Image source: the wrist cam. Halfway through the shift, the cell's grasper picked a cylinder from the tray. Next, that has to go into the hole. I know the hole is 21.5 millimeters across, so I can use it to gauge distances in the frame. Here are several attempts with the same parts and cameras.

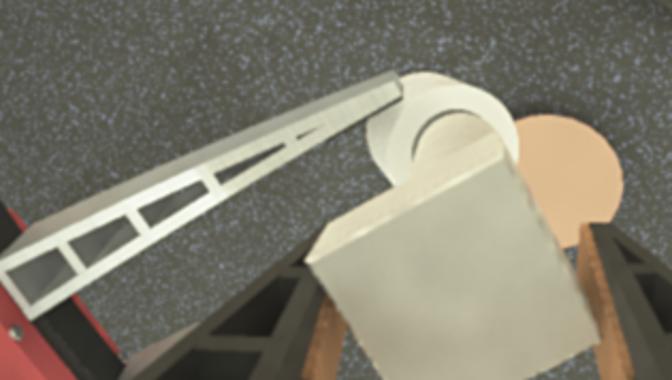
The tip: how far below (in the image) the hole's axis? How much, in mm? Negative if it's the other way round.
0

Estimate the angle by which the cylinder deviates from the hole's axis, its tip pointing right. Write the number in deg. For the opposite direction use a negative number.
16

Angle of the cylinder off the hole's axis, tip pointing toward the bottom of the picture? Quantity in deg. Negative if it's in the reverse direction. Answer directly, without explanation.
1
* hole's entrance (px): (455, 152)
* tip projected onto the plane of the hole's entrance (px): (455, 153)
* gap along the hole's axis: 5 mm

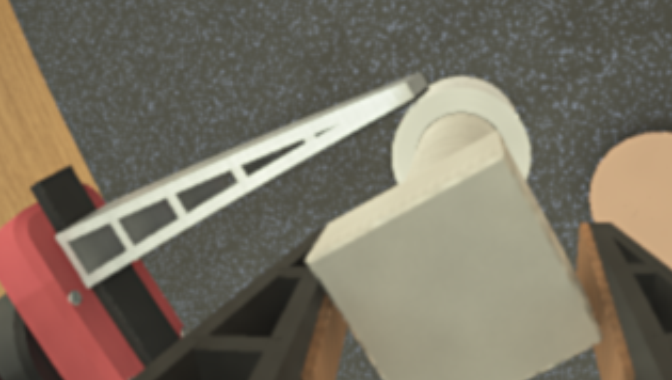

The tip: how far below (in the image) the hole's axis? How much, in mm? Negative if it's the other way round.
0

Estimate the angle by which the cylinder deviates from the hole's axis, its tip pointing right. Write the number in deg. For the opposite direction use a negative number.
0

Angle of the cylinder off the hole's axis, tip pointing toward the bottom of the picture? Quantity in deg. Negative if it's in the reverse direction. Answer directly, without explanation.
0
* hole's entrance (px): (461, 157)
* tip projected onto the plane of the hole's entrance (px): (461, 157)

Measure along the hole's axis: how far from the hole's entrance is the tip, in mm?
Unclear when looking along the axis: about 0 to 11 mm. A side view would settle it.

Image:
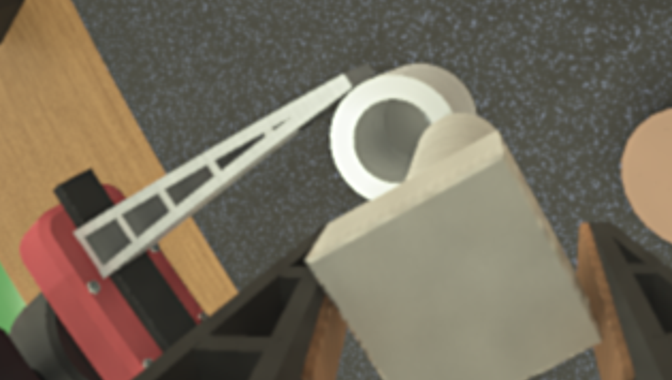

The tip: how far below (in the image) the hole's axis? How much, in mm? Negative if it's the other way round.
2

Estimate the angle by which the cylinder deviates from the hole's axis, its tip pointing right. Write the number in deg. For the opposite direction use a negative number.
-8

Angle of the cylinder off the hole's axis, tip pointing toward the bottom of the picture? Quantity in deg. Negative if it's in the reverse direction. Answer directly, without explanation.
1
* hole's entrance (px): (394, 141)
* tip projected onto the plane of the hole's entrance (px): (464, 152)
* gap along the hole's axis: 6 mm

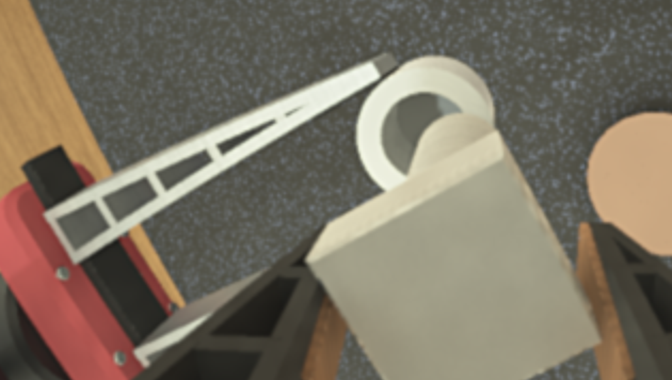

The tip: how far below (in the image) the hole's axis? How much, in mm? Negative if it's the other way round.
5

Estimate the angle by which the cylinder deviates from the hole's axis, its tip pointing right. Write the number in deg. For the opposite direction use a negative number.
-2

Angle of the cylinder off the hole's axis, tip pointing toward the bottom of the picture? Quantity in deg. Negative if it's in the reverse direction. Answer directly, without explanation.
2
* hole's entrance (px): (425, 136)
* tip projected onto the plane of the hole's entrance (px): (461, 156)

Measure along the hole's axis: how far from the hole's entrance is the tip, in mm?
Unclear when looking along the axis: about 0 to 12 mm. A side view would settle it.

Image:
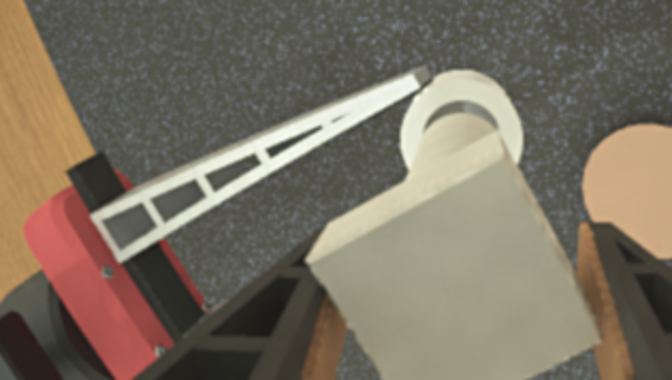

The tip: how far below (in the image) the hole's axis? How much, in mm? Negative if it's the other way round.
0

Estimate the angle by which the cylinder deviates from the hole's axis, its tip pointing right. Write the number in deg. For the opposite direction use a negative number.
0

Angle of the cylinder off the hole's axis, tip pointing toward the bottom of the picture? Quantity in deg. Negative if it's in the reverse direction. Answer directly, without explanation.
0
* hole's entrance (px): (461, 140)
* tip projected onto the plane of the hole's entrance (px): (461, 140)

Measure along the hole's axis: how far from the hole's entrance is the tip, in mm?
Unclear when looking along the axis: about 16 to 37 mm. A side view would settle it.

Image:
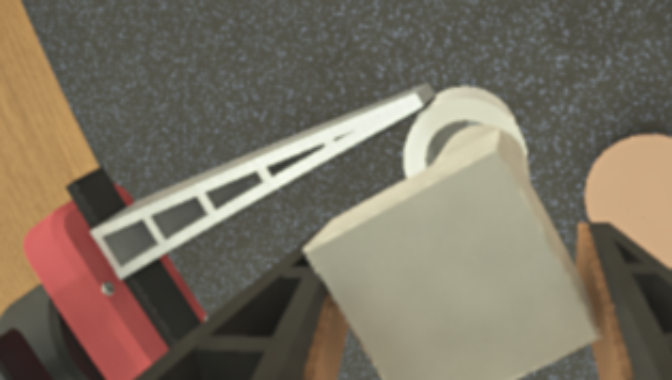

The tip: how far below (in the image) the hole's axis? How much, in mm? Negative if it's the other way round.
-2

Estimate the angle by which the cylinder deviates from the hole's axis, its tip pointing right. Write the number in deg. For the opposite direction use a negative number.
4

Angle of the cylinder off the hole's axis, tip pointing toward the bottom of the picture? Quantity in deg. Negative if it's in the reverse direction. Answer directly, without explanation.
2
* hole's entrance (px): (465, 160)
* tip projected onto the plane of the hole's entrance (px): (481, 152)

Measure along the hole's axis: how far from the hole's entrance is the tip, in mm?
Unclear when looking along the axis: about 14 to 34 mm. A side view would settle it.

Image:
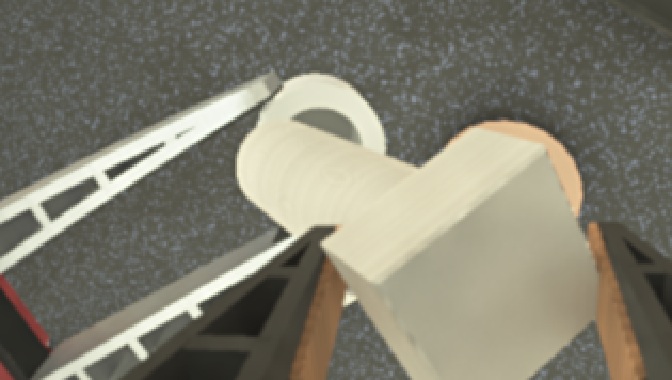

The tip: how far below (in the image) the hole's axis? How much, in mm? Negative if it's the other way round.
1

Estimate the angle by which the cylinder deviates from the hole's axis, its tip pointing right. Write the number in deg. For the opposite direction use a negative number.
-18
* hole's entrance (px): (319, 150)
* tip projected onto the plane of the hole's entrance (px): (281, 154)

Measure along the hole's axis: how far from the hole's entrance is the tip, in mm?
Unclear when looking along the axis: about 5 to 24 mm. A side view would settle it.

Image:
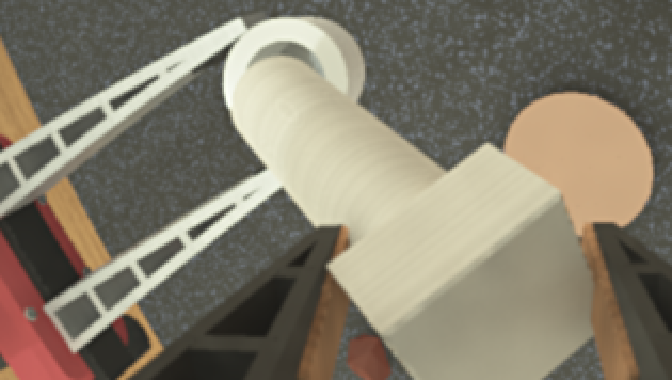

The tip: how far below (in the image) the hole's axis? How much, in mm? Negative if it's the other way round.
2

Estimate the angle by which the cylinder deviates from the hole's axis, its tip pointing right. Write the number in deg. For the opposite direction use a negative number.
-32

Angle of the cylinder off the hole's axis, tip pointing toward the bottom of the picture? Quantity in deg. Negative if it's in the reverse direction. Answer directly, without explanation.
-13
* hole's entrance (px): (284, 82)
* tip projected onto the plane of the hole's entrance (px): (300, 90)

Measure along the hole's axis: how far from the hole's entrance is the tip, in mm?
Unclear when looking along the axis: about 17 to 37 mm. A side view would settle it.
